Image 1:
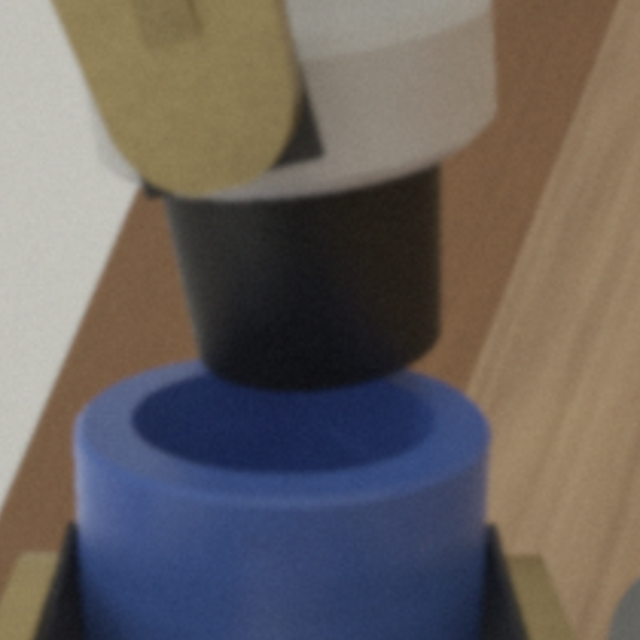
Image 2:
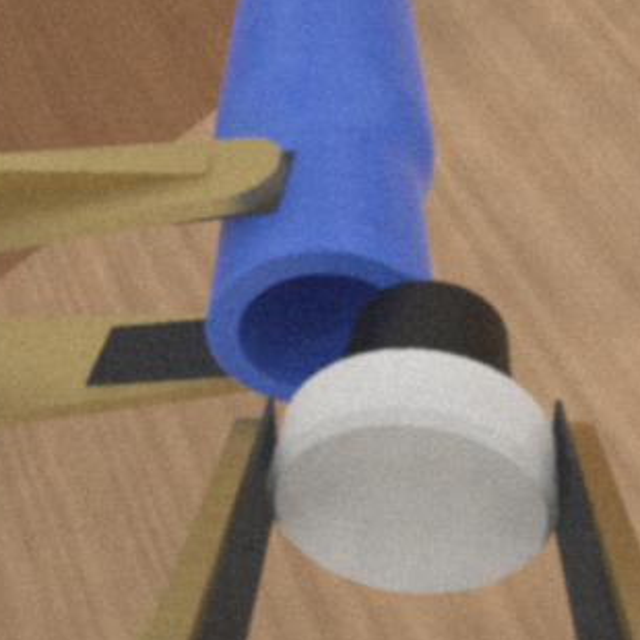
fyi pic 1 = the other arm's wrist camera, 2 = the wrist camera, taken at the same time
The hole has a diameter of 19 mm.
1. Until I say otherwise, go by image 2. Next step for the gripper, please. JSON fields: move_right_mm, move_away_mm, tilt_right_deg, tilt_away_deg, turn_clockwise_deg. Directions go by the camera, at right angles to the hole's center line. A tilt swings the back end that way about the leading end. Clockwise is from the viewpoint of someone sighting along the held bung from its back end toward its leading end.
{"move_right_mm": -11.7, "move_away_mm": -0.1, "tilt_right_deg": 10, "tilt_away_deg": 5, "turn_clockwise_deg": 0}
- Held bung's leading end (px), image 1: (319, 334)
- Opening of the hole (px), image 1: (283, 413)
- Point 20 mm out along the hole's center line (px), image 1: (286, 89)
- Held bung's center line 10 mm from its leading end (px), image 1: (303, 201)
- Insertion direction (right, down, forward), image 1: [-0.01, 0.96, 0.29]
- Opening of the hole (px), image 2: (324, 336)
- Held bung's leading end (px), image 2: (430, 341)
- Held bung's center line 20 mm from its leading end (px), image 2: (413, 487)
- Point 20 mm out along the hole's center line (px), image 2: (323, 491)
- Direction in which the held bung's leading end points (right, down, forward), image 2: [0.07, -0.62, 0.78]
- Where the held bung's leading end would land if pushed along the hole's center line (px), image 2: (428, 330)
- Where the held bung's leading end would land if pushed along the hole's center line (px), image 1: (318, 357)
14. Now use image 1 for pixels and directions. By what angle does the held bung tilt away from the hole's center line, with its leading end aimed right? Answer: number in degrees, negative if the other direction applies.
7
